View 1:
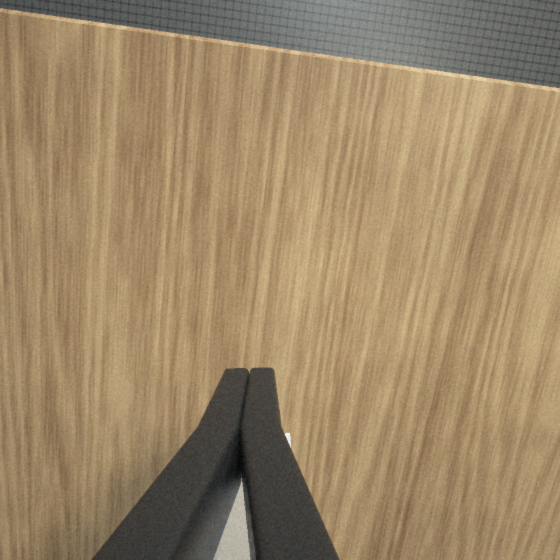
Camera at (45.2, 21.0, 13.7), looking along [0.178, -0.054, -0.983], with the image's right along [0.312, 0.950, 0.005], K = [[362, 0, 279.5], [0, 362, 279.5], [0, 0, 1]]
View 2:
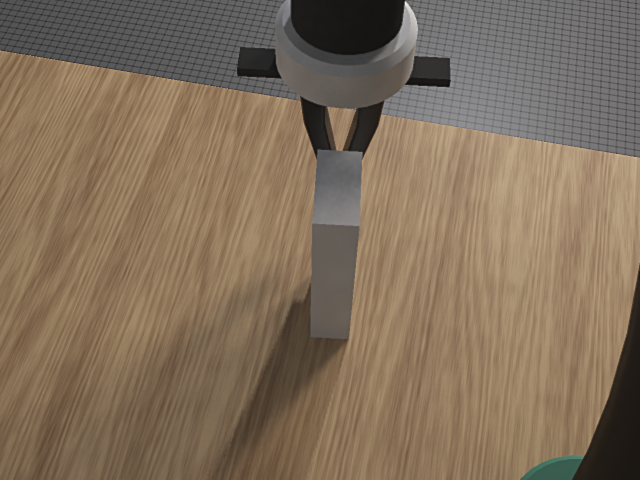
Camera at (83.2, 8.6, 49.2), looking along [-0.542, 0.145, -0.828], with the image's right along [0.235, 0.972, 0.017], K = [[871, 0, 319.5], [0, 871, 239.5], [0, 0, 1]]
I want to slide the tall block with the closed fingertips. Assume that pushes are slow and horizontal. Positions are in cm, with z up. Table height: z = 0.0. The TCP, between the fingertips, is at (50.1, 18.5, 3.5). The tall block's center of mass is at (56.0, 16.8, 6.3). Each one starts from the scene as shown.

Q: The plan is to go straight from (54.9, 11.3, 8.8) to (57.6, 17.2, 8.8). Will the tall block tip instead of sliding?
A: Yes

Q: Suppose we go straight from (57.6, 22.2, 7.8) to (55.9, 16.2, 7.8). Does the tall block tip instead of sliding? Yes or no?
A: Yes
